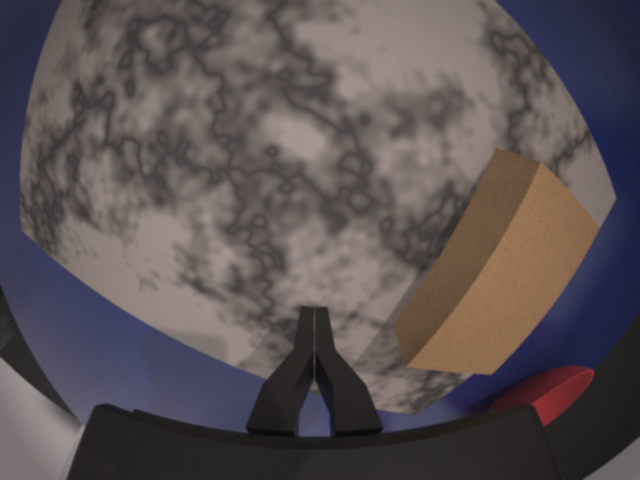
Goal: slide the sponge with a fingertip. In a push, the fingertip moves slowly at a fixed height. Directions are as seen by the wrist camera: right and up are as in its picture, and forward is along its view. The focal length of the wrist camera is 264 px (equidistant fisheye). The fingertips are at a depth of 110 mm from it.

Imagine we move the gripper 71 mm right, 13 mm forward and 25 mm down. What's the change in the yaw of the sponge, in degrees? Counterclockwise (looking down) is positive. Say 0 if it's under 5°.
25
